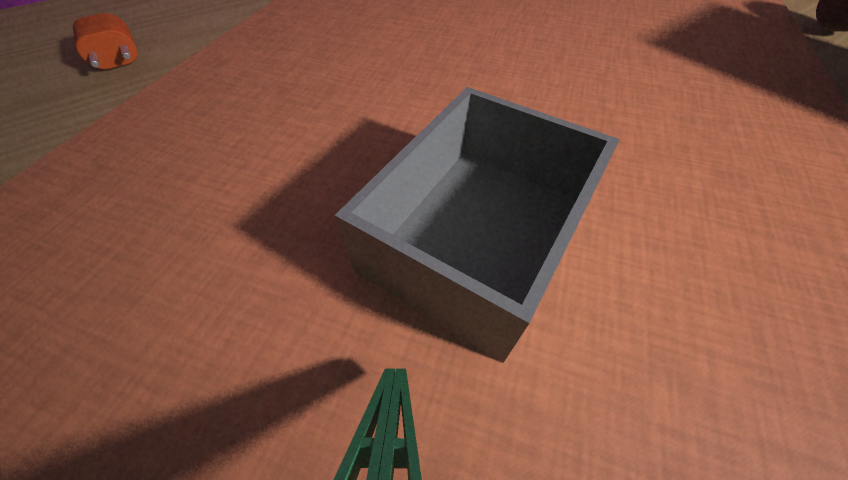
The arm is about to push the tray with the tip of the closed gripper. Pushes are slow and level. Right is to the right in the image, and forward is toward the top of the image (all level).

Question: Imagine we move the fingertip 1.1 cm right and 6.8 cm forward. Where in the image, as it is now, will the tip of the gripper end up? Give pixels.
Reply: (426, 215)

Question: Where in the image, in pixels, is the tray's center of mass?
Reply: (481, 214)

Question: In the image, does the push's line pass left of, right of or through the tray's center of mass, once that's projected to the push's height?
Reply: Left of it

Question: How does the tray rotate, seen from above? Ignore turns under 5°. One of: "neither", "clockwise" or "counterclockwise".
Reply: clockwise
